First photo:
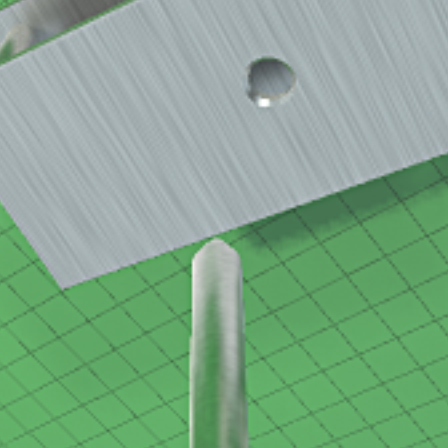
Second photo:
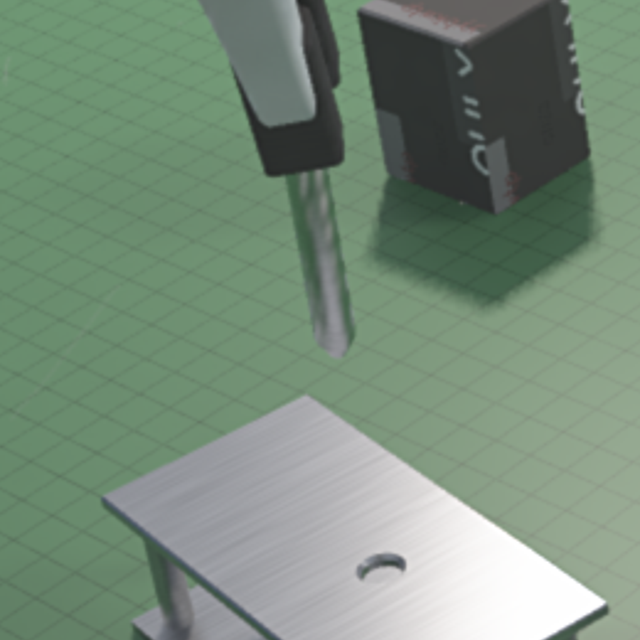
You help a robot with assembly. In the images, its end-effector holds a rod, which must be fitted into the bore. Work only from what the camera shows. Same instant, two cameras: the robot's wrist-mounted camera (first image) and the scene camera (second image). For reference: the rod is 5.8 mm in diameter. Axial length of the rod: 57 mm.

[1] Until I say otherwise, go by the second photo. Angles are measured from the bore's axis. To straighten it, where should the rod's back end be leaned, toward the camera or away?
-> It should be leaned away from the camera.
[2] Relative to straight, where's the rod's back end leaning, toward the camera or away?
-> It's leaning toward the camera.
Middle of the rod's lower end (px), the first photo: (216, 247)
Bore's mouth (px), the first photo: (269, 82)
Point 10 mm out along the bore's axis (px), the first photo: (256, 121)
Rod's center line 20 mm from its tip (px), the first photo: (218, 356)
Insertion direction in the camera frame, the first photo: [0.26, -0.72, 0.64]
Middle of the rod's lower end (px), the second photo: (338, 352)
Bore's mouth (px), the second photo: (381, 568)
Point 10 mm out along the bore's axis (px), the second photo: (370, 512)
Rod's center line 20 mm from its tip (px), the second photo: (319, 246)
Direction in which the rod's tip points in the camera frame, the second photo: [0.03, 0.75, 0.66]
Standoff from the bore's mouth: 3.77 cm
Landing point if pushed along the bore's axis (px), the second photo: (381, 568)
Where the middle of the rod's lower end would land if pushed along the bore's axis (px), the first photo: (269, 82)
